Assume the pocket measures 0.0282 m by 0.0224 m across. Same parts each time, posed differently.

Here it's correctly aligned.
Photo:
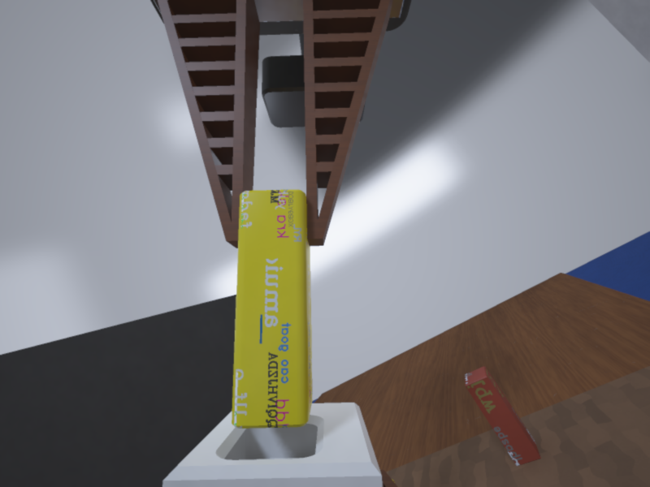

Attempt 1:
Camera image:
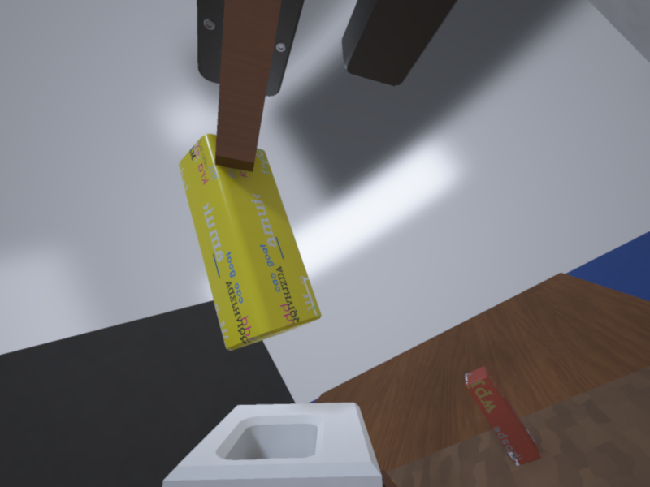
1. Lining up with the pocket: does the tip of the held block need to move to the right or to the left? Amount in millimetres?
0.0 mm
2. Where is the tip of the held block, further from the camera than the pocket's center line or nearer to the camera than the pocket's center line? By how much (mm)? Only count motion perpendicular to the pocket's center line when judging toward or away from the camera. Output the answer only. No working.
0.1 mm nearer
